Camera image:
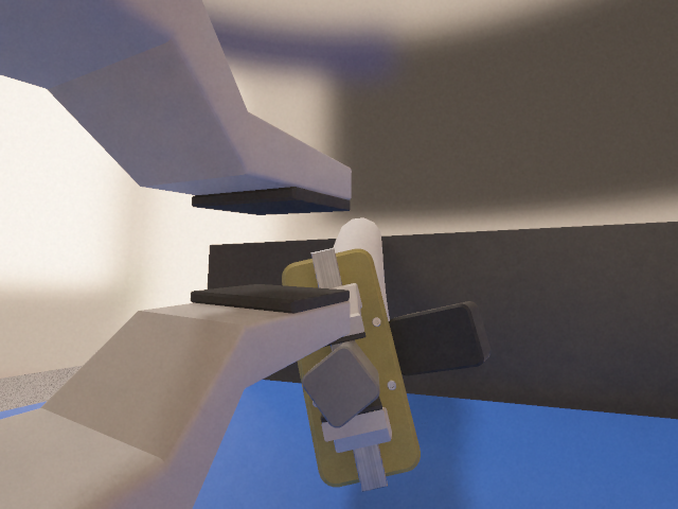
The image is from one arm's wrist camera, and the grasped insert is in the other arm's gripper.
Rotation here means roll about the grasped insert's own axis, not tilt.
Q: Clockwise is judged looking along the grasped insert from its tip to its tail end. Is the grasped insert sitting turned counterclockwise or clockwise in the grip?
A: Counterclockwise
